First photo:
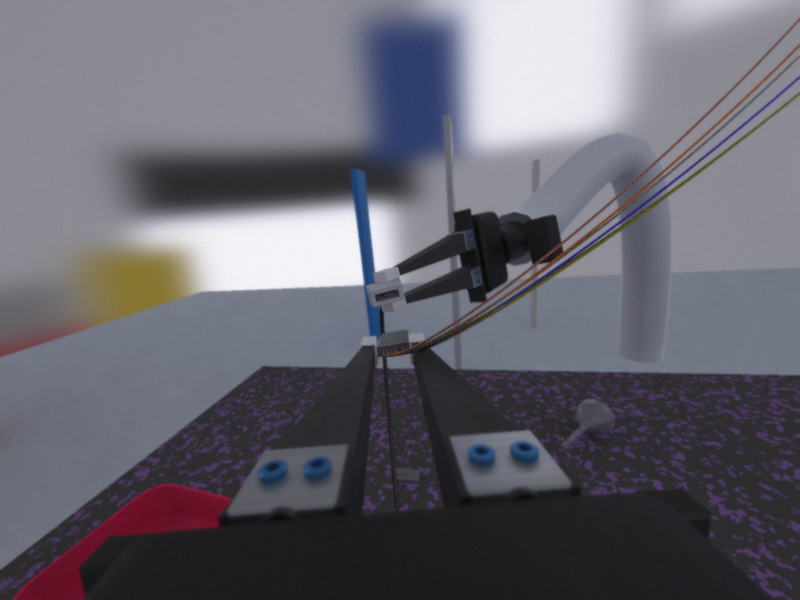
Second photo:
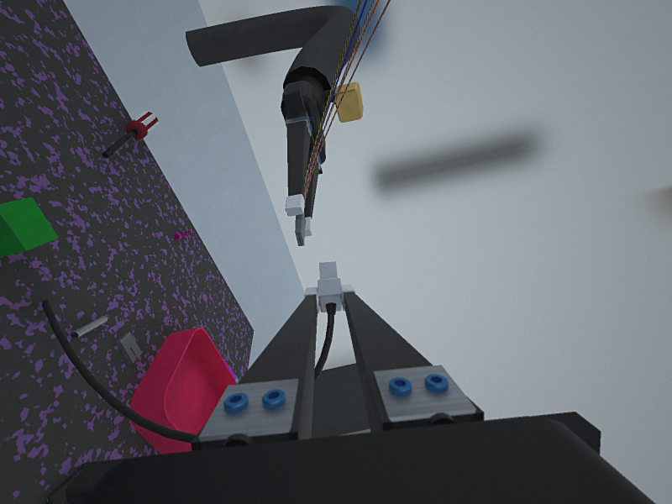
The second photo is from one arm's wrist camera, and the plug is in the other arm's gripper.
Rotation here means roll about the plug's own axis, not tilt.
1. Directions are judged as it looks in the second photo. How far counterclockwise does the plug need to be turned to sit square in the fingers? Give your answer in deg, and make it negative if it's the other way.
8
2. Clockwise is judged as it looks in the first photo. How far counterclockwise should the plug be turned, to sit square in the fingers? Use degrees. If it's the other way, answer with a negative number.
-8
